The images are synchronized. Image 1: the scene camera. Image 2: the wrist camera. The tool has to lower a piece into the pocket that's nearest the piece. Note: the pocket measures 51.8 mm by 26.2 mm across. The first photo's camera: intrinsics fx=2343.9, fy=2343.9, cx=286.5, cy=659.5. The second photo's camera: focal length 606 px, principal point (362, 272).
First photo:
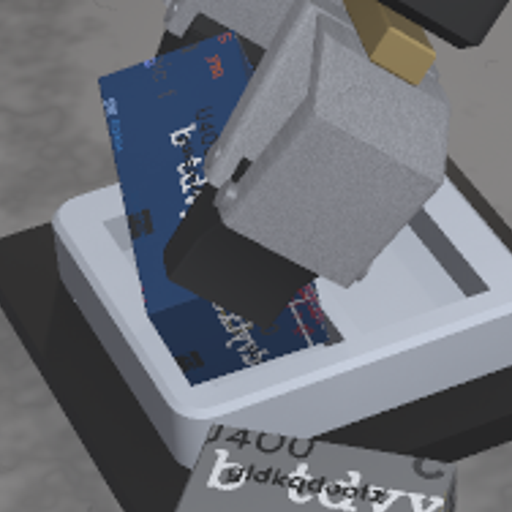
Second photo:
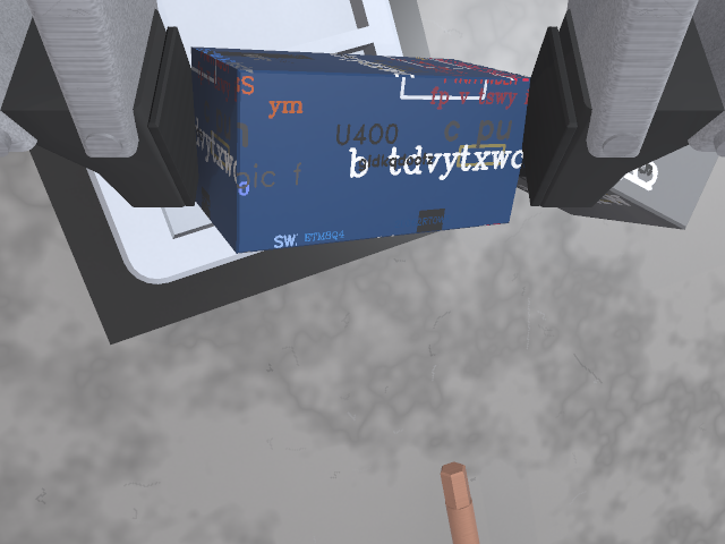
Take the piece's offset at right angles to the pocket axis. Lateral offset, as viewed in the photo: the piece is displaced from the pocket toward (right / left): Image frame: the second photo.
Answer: Right

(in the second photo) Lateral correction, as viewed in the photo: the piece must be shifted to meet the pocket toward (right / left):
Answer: Left

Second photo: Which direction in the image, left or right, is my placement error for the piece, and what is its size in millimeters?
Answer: Right, 9 mm

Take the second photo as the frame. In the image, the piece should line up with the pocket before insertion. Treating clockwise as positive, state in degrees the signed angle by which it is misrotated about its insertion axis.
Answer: +16°

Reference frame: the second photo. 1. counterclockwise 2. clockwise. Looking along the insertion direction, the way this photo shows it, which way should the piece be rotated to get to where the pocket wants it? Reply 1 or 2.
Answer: 1

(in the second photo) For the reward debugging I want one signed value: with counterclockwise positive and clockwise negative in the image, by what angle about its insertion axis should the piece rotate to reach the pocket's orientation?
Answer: 16°

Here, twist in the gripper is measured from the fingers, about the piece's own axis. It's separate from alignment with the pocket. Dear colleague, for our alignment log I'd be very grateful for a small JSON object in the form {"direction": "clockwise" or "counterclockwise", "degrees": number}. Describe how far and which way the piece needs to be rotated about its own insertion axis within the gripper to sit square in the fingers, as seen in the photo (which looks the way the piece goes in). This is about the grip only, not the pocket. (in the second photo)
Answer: {"direction": "counterclockwise", "degrees": 6}

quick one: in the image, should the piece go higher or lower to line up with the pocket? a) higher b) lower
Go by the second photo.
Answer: b

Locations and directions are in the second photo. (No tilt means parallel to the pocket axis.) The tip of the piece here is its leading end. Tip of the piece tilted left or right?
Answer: Left

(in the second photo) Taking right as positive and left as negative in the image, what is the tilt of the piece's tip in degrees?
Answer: -14°

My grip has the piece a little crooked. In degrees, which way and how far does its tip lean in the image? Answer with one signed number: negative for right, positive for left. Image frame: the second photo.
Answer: 14°

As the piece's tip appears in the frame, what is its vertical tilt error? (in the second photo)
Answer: Tip tilted up

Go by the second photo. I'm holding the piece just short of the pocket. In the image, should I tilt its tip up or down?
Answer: Down
